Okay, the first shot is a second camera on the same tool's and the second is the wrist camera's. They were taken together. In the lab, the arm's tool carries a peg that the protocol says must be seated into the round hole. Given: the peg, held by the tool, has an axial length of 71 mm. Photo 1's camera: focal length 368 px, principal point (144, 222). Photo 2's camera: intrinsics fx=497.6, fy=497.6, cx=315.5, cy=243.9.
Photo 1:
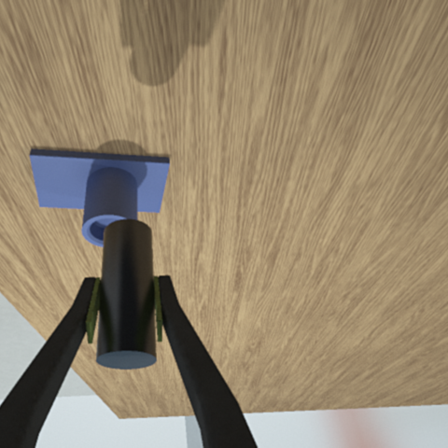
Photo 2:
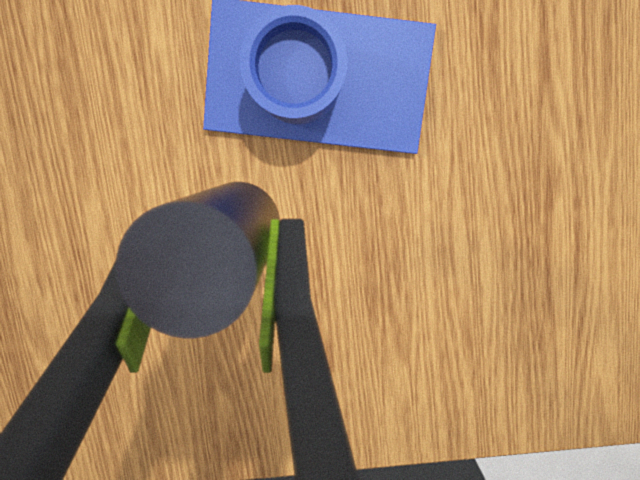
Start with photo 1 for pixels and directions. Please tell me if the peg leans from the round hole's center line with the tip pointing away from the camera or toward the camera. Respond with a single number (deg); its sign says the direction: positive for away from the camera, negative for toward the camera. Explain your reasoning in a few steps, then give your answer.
If it were straight, the peg would be seen about 54° from end-on
It's seen about 55° from end-on
Its rear end leans 55 - 54 = 1° away from the camera, so its tip points toward the camera
=> -1
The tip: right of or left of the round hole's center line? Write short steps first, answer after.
Tip at (128, 233), round hole at (110, 232)
Gap along the axis ≈ 43.8 mm
Pushed straight in, it lands at (128, 178)
Its miss has a component of 16.8 px right
Scale that way ≈ 1.41 px/mm
Offset = 16.8 / 1.41 = 11.9 mm
=> right
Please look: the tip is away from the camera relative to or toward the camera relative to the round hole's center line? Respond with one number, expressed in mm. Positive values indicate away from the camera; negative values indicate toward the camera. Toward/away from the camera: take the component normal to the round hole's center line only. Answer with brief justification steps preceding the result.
Tip at (128, 233), round hole at (110, 232)
Gap along the axis ≈ 43.8 mm
Pushed straight in, it lands at (128, 178)
Its miss has a component of 54.2 px toward the camera
Scale that way ≈ 0.9 px/mm
Offset = 54.2 / 0.9 = 60.2 mm
=> -60.2
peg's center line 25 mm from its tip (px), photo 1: (127, 271)
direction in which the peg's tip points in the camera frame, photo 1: [-0.02, -0.80, 0.60]
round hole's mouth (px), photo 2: (293, 62)
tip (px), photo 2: (239, 222)
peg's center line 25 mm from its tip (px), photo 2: (226, 234)
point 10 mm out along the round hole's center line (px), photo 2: (292, 57)
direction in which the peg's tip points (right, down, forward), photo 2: [-0.01, -0.18, 0.98]
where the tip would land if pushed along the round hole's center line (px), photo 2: (254, 208)
